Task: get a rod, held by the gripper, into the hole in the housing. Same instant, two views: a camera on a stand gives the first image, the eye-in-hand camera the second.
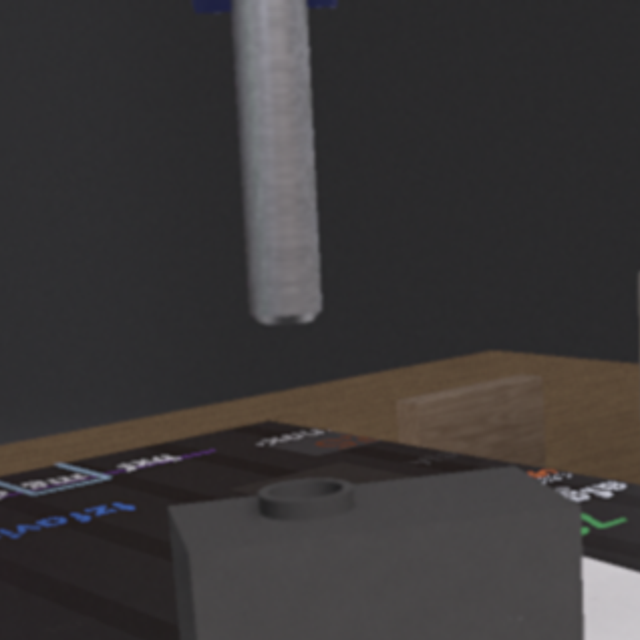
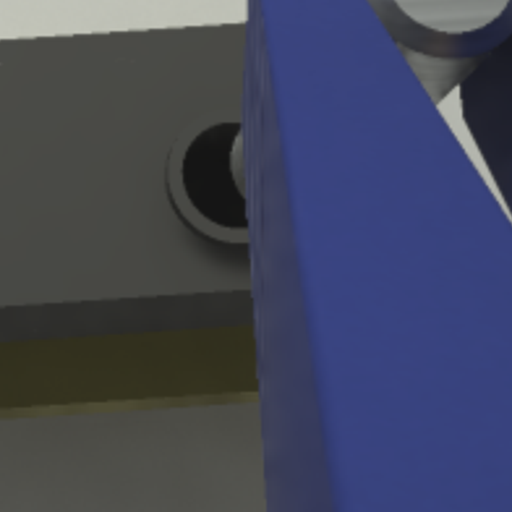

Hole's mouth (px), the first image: (305, 489)
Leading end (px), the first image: (286, 320)
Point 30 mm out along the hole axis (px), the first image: (293, 327)
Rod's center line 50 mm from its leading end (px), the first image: (270, 34)
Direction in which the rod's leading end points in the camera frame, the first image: [0.04, 0.97, 0.23]
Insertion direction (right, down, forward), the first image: [0.06, 0.97, 0.23]
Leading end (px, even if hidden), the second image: (286, 167)
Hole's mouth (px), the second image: (235, 174)
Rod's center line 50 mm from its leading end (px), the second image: (372, 62)
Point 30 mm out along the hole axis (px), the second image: (275, 128)
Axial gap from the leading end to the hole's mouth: 30.8 mm
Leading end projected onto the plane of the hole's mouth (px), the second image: (244, 211)
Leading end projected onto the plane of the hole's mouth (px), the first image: (298, 484)
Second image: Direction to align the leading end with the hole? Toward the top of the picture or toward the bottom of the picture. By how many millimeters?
Up, 4.7 mm
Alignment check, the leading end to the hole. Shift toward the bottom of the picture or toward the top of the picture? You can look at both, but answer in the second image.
Up
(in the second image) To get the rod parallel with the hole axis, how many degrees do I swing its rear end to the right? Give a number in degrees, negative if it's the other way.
1
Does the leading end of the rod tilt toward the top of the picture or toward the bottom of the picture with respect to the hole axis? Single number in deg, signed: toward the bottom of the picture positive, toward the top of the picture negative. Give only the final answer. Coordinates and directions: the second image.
0
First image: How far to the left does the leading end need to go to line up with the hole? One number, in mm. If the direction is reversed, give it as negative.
-1.3
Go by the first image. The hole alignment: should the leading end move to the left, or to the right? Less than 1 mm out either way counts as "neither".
Right
